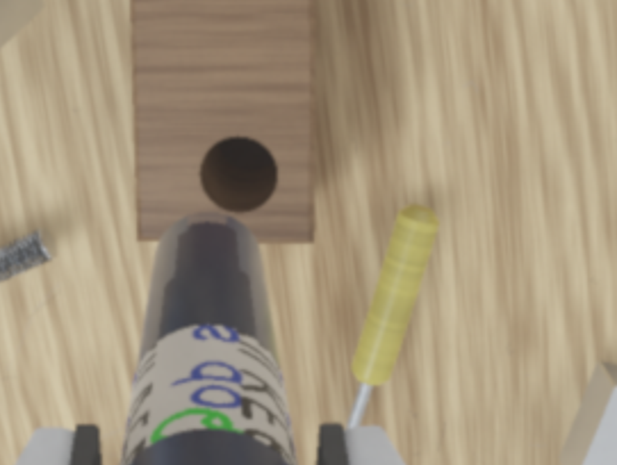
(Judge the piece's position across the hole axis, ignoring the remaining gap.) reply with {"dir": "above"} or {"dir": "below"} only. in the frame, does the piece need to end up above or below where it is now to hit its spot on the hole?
{"dir": "below"}
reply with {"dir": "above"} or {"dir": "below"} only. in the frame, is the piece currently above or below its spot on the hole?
{"dir": "above"}
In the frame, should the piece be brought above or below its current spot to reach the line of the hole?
Below
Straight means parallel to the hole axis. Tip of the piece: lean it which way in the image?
Right
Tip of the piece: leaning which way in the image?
Left
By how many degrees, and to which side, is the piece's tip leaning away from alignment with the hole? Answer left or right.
6 degrees, left
